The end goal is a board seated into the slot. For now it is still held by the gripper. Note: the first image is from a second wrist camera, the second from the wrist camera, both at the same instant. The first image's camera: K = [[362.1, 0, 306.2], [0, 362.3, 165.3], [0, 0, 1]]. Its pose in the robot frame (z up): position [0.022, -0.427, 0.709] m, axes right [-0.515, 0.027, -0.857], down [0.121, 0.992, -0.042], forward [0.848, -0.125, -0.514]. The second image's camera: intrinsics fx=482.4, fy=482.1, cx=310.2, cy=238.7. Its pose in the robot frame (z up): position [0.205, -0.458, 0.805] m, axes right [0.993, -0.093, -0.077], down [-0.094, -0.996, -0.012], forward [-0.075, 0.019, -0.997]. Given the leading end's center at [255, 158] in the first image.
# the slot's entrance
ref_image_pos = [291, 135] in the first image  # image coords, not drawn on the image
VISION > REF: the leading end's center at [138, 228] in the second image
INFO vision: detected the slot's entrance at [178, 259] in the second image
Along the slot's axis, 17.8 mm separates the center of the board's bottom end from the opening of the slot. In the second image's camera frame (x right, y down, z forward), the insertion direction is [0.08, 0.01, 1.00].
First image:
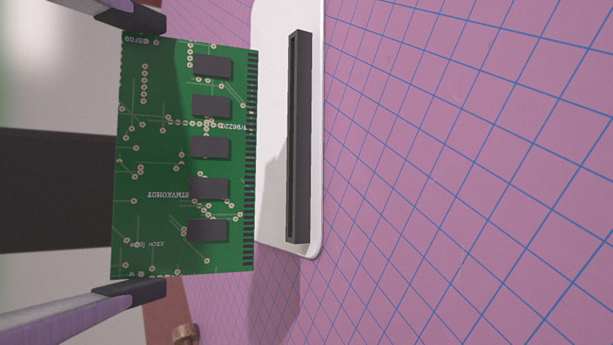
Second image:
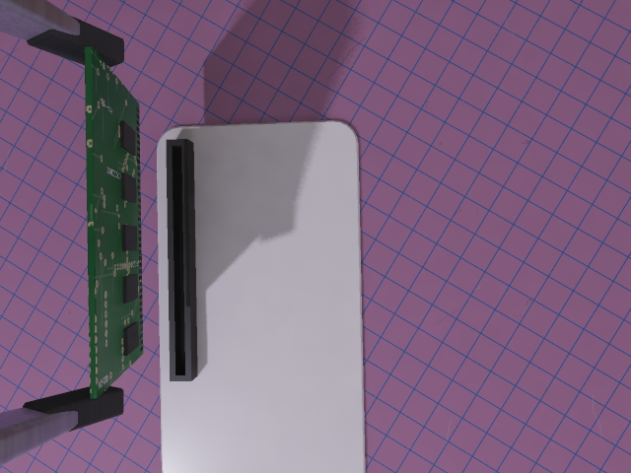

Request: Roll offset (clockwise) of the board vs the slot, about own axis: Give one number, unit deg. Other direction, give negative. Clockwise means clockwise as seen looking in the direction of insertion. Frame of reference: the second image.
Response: 0.0

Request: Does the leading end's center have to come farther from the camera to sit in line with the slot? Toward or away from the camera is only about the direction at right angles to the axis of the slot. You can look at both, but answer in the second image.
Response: No

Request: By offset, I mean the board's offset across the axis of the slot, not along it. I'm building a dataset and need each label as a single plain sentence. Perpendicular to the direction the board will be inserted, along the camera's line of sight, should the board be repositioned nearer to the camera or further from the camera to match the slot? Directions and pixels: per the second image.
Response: It should be repositioned nearer to the camera.

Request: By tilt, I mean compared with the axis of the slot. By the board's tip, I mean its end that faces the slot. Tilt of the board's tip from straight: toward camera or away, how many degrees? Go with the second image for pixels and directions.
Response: Away, 10.9°

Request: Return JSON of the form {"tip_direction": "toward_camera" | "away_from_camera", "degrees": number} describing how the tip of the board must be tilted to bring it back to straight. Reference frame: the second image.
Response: {"tip_direction": "toward_camera", "degrees": 10.9}

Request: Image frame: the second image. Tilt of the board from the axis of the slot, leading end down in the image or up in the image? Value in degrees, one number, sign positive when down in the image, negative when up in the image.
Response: 0.0
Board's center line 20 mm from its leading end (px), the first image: [197, 156]
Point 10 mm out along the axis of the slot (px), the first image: [268, 133]
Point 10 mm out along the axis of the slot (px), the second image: [168, 260]
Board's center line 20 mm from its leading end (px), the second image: [121, 225]
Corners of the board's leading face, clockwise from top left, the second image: [134, 109], [139, 109], [143, 347], [138, 348]
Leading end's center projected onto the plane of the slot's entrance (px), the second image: [160, 230]
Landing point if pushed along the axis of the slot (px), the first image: [298, 161]

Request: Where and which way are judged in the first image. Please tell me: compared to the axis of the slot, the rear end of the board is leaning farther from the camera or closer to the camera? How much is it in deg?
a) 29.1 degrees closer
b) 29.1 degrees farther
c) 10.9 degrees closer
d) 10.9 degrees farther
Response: d

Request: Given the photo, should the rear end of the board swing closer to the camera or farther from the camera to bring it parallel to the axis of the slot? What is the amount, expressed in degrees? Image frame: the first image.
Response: 10.9 degrees closer

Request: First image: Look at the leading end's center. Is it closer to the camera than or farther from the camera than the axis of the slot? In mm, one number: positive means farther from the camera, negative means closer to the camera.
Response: -8

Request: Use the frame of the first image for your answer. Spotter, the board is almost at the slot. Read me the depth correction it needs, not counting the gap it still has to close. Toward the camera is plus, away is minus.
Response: -8 mm
